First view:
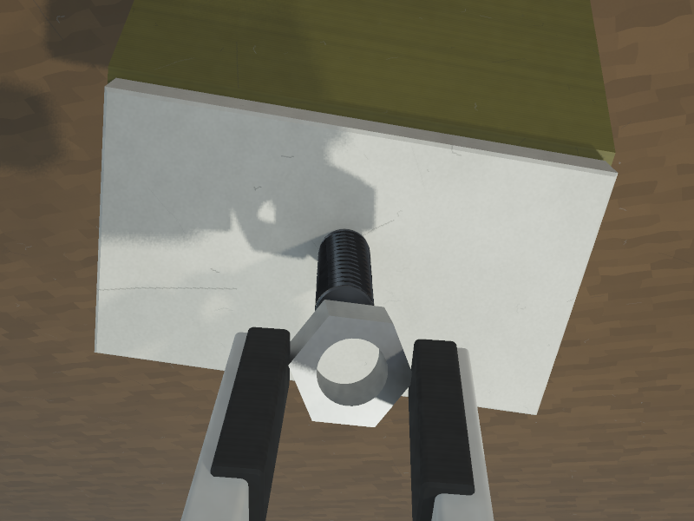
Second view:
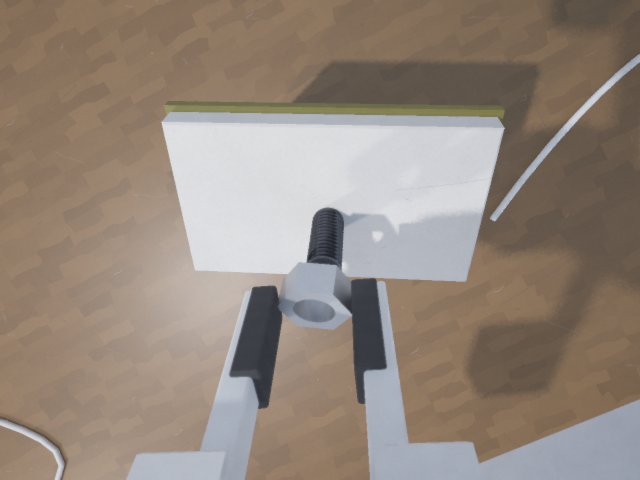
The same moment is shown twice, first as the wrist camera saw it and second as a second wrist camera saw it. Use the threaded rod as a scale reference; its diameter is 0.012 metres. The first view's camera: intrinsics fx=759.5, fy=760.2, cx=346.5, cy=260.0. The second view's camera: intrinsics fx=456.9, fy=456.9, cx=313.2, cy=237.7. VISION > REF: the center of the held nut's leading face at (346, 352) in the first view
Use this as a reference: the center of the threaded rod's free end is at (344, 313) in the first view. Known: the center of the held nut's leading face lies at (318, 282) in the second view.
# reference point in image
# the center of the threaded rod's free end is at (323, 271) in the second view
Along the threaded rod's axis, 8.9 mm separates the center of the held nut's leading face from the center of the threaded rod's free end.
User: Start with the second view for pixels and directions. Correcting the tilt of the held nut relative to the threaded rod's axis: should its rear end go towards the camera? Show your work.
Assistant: If it were straight, the held nut would be seen about 43° from end-on
It's seen about 56° from end-on
Its rear end leans 56 - 43 = 13° away from the camera, so its leading end points towards the camera
Answer: Yes
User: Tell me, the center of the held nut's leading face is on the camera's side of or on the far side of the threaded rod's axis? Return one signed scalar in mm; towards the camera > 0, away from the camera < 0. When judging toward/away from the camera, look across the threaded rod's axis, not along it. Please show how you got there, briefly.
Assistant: The second view: leading end at (318, 282), threaded rod at (323, 271)
The first view: leading end at (346, 352), threaded rod at (344, 313)
Let g be the gap along the axis, d the offset away from the second view's camera, and s the offset to the right in the second view
s ≈ -1.1 mm
In the second view it looks 3.5 mm out along the axis: 0.66 g + 0.75 d = 3.5
In the first view it looks 7.3 mm out along the axis: 0.48 g - 0.85 d - 0.22 s = 7.3
Solving: g = 9.0 mm, d = -3.2 mm
Answer: 3.2
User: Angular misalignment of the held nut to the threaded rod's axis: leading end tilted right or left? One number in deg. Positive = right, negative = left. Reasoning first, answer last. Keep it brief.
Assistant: Leading end at (318, 282)
10 mm back along its center line: (314, 310)
If it were straight, that would be at (316, 306)
The difference has a component of 1.7 px left
At about 3.49 px/mm, that's 1.7 / 3.49 = 0.5 mm
Its rear end leans asin(0.5 / 10) = 3° that way, so its leading end points right
Answer: 3
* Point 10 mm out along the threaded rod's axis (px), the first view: (344, 339)
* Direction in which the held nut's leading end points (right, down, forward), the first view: [-0.11, -0.22, 0.97]
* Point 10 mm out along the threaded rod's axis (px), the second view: (321, 292)
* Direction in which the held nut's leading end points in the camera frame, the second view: [0.14, -0.76, 0.64]
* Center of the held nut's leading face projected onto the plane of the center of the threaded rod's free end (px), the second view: (320, 263)
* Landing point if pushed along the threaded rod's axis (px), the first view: (345, 328)
